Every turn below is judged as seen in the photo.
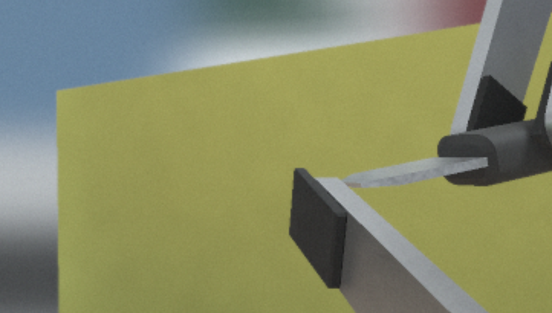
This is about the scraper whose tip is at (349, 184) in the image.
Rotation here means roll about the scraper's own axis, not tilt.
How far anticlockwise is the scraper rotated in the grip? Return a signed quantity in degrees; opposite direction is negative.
-6.5
